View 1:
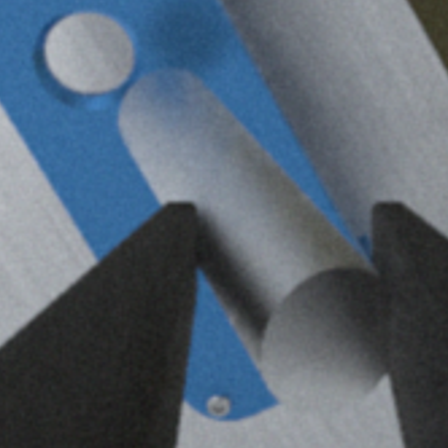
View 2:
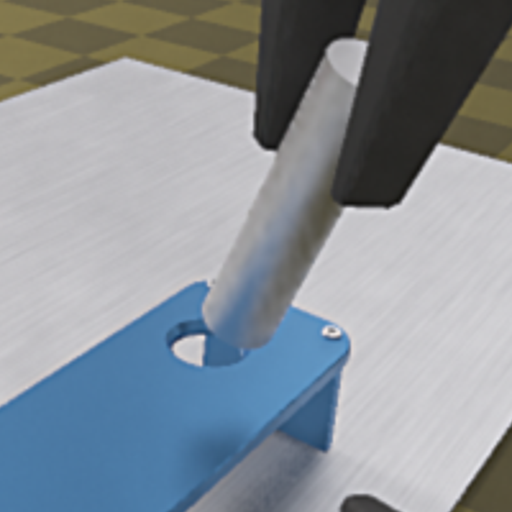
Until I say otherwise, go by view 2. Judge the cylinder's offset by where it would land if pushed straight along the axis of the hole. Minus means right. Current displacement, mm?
-6 mm
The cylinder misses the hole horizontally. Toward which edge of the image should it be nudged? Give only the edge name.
left
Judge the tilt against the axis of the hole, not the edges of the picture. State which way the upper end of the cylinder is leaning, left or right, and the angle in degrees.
Right, 15 degrees
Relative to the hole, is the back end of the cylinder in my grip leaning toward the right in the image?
Yes
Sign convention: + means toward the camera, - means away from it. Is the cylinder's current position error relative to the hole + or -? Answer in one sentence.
The error is +.
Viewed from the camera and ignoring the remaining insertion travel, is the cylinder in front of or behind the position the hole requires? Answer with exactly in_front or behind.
in_front
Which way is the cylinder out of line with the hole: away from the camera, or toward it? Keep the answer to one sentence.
It is out of line toward the camera.
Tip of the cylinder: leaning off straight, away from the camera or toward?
Away
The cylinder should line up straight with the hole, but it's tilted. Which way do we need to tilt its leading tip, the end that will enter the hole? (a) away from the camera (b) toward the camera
b
